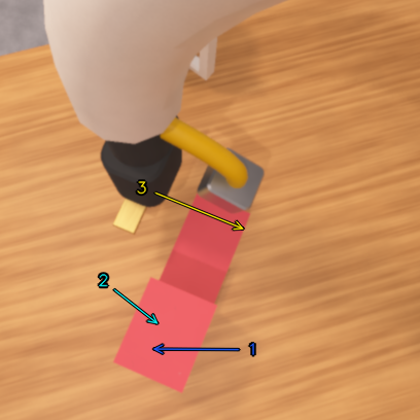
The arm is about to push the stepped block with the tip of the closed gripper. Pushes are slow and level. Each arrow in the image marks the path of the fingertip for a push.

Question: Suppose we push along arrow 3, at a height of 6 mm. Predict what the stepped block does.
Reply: It slides, and turns clockwise by about 25° (seen from above).
